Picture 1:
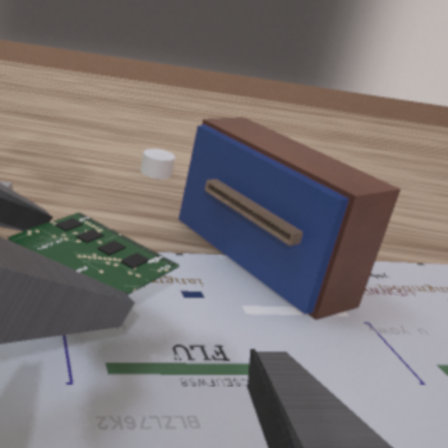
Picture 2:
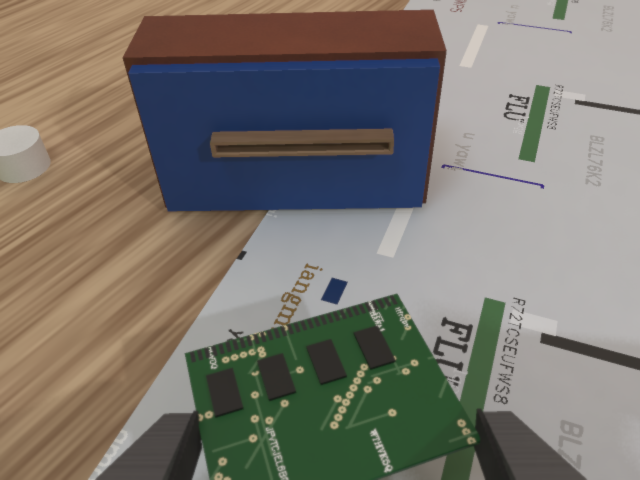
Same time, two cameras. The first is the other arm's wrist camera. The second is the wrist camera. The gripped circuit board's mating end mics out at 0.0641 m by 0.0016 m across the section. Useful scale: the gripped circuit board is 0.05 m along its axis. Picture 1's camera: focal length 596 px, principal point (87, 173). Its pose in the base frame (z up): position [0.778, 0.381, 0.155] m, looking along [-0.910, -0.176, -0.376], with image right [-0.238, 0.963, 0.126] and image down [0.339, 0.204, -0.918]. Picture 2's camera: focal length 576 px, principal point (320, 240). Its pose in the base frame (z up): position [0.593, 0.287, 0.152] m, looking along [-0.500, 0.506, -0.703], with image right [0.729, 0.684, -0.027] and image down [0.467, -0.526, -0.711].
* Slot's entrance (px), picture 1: (245, 210)
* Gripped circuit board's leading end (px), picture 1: (126, 237)
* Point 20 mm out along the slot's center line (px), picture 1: (218, 214)
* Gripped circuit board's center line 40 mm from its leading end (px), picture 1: (71, 261)
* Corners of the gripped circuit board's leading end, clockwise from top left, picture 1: (81, 212), (177, 263), (177, 266), (80, 215)
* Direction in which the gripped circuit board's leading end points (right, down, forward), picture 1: [0.66, -0.19, 0.72]
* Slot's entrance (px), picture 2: (302, 148)
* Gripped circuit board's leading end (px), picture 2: (295, 323)
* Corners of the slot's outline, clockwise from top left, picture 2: (215, 146), (389, 143), (388, 150), (216, 153)
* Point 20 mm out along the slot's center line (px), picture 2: (300, 181)
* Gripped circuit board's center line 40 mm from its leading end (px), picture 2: (342, 447)
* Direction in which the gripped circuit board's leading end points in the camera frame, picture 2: [-0.32, -0.65, 0.69]
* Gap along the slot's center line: 78 mm
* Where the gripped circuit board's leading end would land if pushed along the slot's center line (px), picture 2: (303, 160)
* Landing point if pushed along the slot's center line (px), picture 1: (243, 219)
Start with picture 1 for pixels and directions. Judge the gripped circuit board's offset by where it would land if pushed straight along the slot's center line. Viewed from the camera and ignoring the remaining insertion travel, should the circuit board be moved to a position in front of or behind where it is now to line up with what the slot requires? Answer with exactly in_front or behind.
in_front
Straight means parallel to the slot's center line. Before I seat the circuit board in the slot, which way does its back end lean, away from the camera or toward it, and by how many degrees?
Toward the camera, by 17 degrees.
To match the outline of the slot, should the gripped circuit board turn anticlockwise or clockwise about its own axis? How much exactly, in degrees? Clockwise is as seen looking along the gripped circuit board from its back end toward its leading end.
0°
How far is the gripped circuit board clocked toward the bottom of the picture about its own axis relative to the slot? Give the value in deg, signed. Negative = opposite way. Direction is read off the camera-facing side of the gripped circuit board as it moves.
0
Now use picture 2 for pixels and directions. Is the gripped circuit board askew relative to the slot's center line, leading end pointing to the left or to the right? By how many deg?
Left, 19°
